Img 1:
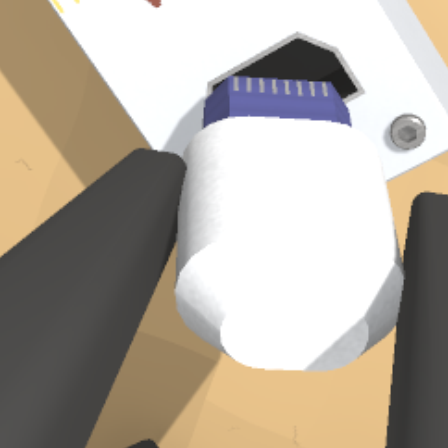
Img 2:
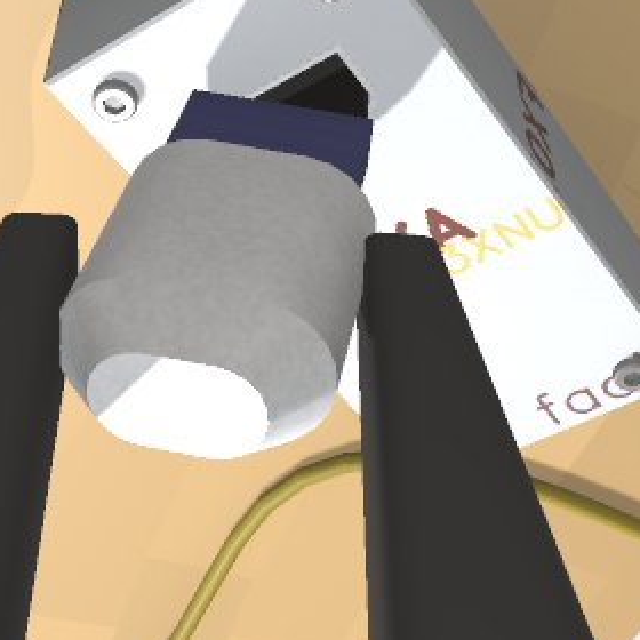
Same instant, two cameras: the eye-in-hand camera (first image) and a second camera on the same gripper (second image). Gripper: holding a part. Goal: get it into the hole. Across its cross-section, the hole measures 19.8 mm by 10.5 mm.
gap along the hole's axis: 3.8 mm
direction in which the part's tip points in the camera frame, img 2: [0.18, -0.54, 0.82]
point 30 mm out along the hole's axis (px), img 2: [280, 323]
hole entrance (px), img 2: [286, 128]
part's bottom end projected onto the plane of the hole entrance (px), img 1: [279, 99]
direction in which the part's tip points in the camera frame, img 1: [-0.02, -0.54, 0.84]
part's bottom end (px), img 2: [279, 143]
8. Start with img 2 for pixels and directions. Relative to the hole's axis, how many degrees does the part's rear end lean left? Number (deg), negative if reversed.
10
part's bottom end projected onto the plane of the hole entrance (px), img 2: [280, 121]
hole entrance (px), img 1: [275, 93]
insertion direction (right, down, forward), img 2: [0.01, -0.67, 0.75]
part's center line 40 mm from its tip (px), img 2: [190, 372]
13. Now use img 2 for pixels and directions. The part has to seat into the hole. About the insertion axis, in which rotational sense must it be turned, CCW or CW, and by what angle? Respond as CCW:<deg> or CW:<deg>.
CCW:38
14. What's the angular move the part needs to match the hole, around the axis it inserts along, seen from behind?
38 degrees counterclockwise
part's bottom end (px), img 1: [276, 110]
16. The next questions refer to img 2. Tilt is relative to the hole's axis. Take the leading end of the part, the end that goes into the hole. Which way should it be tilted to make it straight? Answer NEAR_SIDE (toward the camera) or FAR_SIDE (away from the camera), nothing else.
NEAR_SIDE
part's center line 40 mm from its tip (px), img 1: [292, 305]
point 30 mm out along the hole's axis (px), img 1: [242, 190]
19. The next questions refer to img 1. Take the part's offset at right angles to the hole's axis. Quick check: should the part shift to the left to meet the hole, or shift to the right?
It should shift to the left.
